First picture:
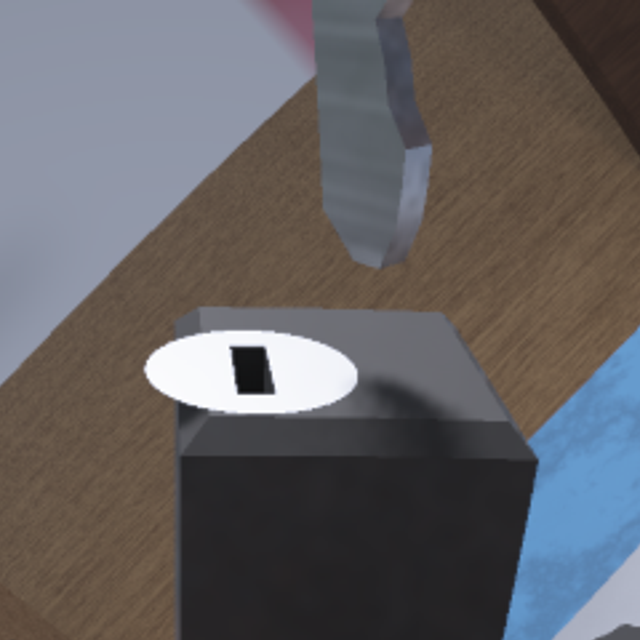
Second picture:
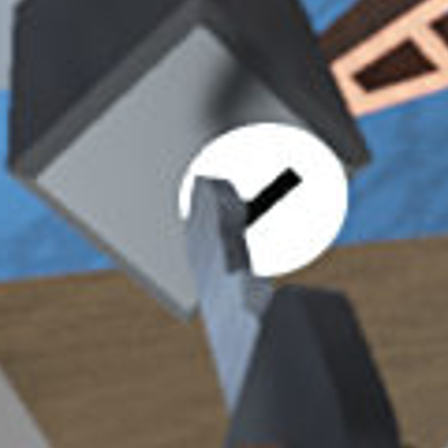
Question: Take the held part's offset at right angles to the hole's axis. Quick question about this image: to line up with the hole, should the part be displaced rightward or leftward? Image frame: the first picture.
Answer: It should be displaced leftward.
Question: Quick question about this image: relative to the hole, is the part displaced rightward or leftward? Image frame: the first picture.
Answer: It's displaced rightward.
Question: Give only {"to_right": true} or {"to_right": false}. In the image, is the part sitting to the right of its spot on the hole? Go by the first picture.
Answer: {"to_right": true}
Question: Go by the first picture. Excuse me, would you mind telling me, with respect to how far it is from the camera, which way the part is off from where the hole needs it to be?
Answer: Too far from the camera
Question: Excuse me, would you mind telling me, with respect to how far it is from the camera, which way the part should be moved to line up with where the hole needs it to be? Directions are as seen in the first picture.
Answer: Nearer the camera
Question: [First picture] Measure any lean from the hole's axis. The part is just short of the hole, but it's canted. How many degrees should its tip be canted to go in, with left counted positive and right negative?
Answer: +5°
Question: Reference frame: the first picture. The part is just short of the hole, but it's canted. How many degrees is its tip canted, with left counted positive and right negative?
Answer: -5°
